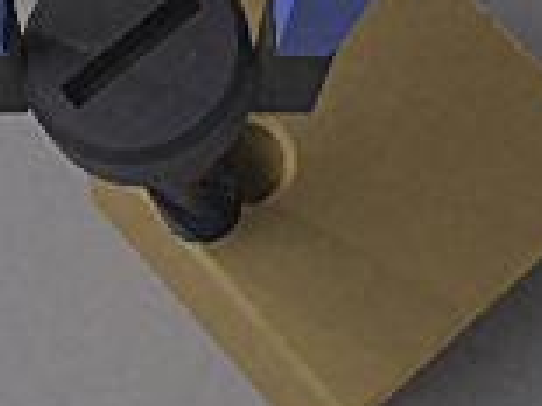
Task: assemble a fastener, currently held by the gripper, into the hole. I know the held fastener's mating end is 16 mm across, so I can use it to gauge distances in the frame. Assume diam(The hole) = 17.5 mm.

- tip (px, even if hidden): (202, 204)
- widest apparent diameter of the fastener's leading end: 76 px
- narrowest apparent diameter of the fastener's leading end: 72 px
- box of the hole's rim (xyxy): [196, 117, 286, 202]
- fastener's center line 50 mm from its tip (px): (165, 123)
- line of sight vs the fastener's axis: 16°
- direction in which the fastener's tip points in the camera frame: [0.16, 0.28, 0.95]
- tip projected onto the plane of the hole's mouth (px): (202, 206)
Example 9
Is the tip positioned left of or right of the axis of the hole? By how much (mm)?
left, 5 mm
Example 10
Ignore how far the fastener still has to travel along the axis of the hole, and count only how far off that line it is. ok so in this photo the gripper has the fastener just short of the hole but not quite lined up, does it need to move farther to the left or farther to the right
farther to the right
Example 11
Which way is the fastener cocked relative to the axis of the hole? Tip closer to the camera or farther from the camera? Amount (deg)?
farther, 3°
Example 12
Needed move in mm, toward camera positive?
-11 mm
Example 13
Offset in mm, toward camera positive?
11 mm
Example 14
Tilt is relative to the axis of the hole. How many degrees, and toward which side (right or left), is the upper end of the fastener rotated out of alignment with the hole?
9° to the left
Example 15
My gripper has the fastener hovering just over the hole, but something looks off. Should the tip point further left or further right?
Further left.
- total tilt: 9°
